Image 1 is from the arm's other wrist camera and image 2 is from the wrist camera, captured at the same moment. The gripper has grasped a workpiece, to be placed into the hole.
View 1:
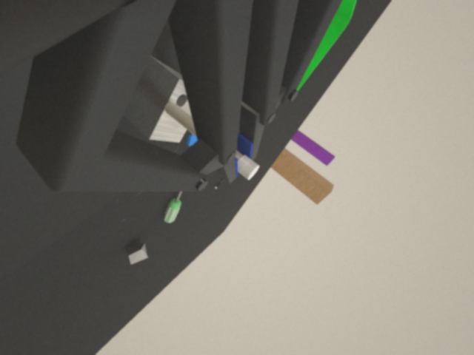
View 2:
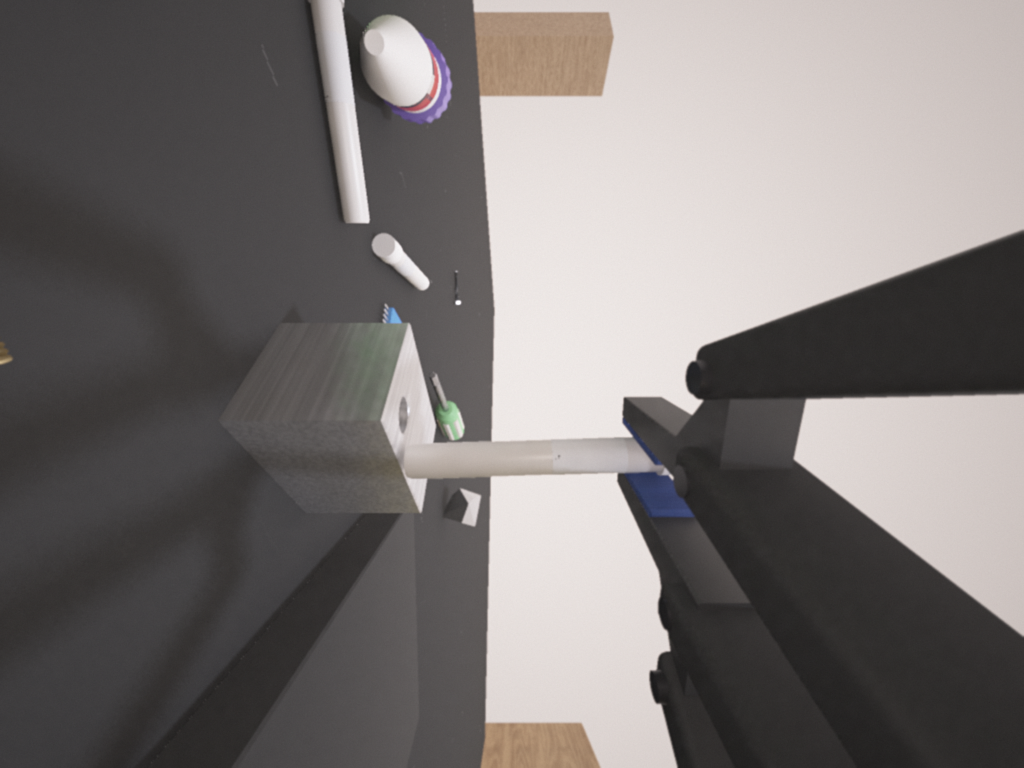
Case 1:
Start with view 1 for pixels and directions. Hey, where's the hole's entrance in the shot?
[182, 100]
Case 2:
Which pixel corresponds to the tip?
[169, 107]
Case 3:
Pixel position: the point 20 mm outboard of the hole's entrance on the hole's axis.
[203, 118]
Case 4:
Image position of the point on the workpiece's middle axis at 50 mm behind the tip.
[229, 153]
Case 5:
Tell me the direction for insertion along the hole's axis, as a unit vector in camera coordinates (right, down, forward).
[-0.74, -0.64, 0.23]
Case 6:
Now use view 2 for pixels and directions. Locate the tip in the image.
[408, 461]
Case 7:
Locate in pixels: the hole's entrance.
[404, 414]
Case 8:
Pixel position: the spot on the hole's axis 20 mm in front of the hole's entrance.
[489, 414]
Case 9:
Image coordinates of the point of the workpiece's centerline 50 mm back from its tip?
[622, 454]
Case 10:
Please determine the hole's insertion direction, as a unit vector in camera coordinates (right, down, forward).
[-1.00, 0.00, 0.00]
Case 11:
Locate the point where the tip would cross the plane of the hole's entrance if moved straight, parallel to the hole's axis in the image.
[403, 461]
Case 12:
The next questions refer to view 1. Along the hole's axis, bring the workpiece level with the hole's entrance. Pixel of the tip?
[168, 106]
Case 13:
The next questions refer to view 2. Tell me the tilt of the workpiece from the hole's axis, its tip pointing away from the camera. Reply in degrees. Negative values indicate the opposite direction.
1.0
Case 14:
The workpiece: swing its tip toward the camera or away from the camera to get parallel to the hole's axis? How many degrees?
Toward, 1.0 degrees
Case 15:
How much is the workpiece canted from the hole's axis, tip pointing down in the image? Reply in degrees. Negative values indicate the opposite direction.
1.8
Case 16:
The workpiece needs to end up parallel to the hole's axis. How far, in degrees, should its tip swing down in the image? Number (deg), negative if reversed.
-1.8
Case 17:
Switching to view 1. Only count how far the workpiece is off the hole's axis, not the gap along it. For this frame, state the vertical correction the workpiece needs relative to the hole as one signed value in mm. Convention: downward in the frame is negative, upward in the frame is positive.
+8.4 mm
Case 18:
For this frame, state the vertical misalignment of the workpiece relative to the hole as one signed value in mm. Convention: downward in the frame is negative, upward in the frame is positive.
-8.4 mm
